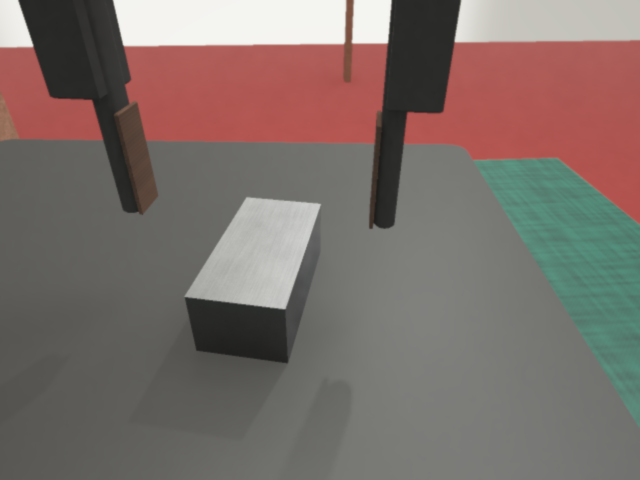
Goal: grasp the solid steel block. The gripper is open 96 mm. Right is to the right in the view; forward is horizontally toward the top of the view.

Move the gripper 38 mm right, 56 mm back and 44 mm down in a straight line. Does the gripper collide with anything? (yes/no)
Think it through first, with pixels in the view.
Path of the gripper's tip: (257, 211) to (347, 384)
Height above the table: 49 mm to 4 mm
After 49 mm, a finger hits the solid steel block at (188, 313).
Answer: yes
